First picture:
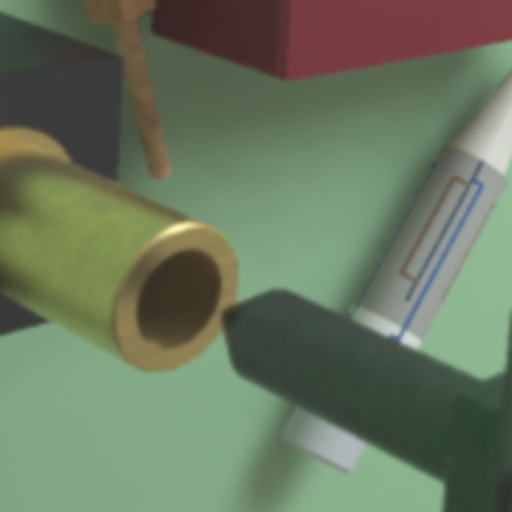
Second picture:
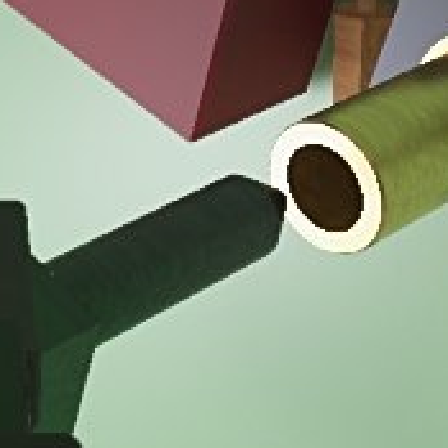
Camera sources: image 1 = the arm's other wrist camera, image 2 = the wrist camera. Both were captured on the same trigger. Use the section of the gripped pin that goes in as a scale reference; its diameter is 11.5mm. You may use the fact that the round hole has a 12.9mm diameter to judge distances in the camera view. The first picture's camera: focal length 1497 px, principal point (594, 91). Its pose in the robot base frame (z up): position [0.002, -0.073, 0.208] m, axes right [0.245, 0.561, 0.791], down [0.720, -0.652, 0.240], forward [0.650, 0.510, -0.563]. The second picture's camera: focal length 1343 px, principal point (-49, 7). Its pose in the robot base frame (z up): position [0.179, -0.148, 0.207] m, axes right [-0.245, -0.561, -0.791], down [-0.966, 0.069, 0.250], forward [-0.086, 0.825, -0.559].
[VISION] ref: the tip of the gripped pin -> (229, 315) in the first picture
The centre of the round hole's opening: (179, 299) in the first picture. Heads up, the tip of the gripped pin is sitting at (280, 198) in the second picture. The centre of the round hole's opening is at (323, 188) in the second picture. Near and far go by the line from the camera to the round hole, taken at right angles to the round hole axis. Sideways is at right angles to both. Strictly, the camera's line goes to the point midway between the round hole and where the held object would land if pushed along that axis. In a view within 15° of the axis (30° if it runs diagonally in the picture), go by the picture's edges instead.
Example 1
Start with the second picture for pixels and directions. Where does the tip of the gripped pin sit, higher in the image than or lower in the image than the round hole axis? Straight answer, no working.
Higher
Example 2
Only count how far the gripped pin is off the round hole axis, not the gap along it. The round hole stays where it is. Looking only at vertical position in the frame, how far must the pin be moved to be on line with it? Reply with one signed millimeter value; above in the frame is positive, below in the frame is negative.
-1.4 mm
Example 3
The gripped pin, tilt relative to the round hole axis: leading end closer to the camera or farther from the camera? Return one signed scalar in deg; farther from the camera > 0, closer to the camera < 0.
0
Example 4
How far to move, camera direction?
0.8 mm toward the camera.
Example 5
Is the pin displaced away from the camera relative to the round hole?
Yes
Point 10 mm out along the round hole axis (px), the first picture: (233, 325)
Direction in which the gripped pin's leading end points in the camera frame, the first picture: [-0.79, -0.24, 0.56]
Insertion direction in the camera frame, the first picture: [-0.79, -0.24, 0.56]
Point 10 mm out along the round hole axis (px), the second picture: (275, 212)
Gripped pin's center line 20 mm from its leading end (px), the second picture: (176, 251)
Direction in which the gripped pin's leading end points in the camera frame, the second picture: [0.79, -0.25, 0.56]
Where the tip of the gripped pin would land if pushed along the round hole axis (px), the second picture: (315, 180)
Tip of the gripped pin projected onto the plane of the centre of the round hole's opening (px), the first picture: (190, 296)
